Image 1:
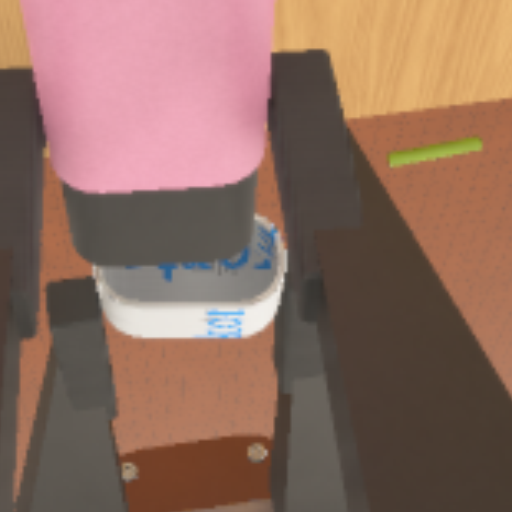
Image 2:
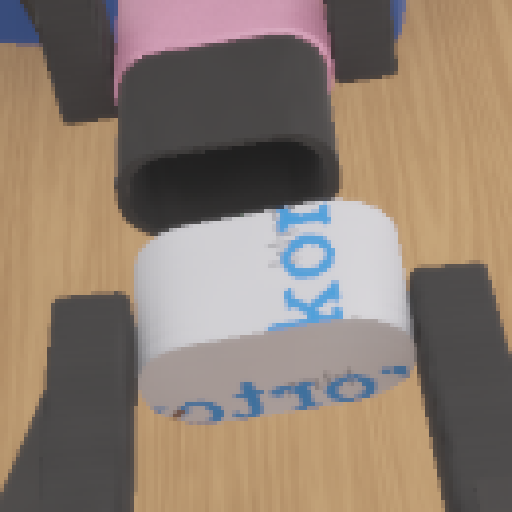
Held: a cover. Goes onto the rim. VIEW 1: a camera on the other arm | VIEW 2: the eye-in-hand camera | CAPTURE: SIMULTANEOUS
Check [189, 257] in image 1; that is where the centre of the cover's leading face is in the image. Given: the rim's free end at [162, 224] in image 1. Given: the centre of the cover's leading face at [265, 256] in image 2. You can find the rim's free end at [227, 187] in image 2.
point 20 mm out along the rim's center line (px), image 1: [166, 287]
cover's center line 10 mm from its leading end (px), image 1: [189, 277]
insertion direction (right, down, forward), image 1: [-0.04, -0.62, -0.79]
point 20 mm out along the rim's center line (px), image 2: [232, 299]
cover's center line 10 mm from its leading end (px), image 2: [272, 325]
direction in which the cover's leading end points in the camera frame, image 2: [-0.06, -0.84, 0.54]
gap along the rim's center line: 12.4 mm
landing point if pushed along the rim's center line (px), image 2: [261, 189]
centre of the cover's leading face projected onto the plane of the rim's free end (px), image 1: [188, 216]

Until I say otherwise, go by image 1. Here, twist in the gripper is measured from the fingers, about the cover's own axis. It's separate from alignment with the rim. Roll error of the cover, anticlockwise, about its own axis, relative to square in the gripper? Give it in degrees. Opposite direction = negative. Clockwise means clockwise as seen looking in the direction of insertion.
9

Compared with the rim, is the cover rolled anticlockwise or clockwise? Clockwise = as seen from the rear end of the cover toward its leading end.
anticlockwise

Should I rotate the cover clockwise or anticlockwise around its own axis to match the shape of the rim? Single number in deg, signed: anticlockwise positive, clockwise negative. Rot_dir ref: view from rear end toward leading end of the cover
-4

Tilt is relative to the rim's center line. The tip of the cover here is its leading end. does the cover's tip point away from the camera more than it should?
no

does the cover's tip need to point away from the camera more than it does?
yes

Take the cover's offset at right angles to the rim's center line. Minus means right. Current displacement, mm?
-4.0 mm

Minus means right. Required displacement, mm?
4.0 mm

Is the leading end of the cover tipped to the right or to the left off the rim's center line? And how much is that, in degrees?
0 deg

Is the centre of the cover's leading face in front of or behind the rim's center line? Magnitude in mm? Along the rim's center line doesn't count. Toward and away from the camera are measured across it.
1.2 mm behind

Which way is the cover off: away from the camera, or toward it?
away
